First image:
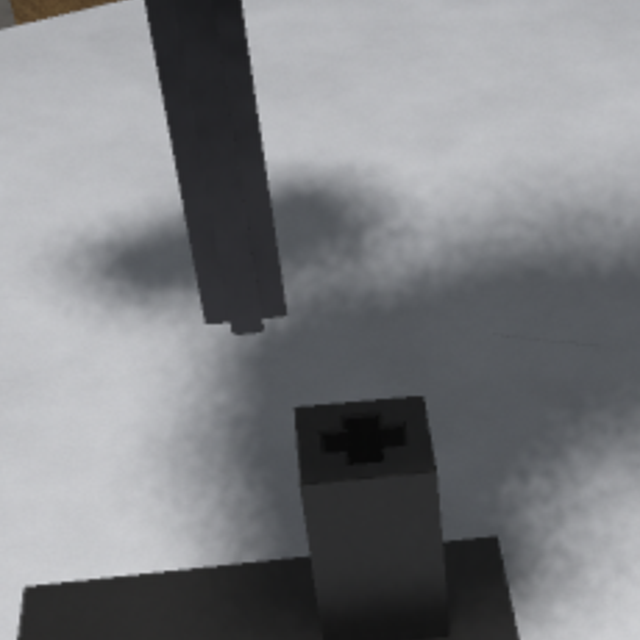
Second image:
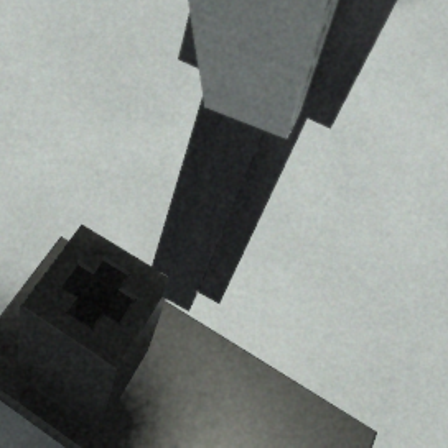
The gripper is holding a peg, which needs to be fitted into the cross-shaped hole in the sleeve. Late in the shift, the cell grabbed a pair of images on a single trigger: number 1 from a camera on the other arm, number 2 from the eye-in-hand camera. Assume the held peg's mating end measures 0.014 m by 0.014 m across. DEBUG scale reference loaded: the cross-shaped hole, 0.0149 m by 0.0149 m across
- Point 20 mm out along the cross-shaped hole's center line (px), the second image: (106, 247)
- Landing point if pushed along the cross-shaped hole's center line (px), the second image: (166, 336)
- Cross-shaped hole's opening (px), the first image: (363, 437)
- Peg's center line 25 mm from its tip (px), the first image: (224, 183)
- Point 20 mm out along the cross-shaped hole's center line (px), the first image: (353, 347)
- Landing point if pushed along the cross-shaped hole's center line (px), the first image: (267, 445)
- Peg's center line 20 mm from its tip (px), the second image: (211, 220)
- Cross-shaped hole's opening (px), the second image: (98, 291)
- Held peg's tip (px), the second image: (190, 276)
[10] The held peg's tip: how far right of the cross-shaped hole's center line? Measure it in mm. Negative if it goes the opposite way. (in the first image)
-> -17.6
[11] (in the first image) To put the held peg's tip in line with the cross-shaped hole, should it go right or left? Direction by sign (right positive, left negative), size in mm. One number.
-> 17.6
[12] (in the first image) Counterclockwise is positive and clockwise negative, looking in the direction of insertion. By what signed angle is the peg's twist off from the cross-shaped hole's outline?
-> +3.0°
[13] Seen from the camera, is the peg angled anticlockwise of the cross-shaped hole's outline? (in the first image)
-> Yes
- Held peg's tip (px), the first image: (246, 315)
